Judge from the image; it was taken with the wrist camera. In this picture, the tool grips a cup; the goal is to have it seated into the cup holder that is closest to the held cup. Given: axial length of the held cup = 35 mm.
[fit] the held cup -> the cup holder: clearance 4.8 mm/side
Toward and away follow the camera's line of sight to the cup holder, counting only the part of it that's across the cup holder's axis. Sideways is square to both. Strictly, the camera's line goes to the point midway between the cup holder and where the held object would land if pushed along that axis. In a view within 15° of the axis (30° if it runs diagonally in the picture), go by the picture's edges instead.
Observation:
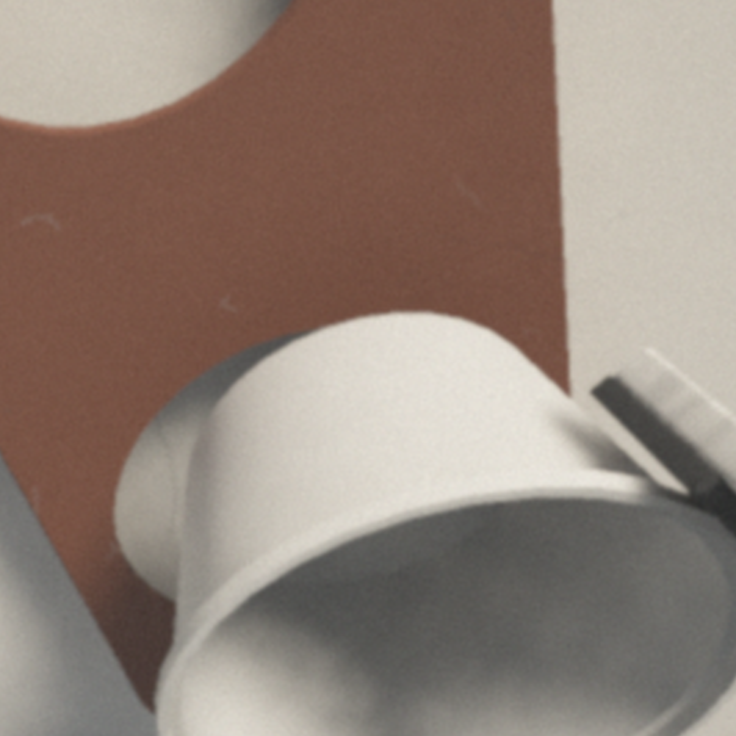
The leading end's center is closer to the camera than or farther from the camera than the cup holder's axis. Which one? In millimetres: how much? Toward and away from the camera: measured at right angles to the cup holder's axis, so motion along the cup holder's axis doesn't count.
closer, 10 mm
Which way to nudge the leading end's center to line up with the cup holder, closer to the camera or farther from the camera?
farther
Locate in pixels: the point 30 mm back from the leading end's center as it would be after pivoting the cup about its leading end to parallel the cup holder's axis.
(459, 643)
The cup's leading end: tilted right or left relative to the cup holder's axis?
right
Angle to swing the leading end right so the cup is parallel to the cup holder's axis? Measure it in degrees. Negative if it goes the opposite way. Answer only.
-6.1
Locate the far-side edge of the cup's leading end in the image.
(407, 566)
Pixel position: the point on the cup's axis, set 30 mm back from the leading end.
(430, 661)
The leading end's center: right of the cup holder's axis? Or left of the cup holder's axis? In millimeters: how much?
right, 8 mm
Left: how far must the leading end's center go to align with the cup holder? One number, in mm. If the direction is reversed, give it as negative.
8
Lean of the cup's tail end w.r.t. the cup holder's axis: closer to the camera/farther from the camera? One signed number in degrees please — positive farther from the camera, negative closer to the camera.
2.3
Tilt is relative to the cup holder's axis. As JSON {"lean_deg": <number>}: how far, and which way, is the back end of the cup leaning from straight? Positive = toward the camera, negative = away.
{"lean_deg": -2.3}
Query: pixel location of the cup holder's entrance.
(298, 497)
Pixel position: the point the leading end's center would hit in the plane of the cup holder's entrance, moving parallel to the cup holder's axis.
(331, 417)
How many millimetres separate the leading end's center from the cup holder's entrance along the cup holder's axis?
11 mm
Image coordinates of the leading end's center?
(359, 466)
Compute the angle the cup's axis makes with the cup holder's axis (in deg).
6.5°
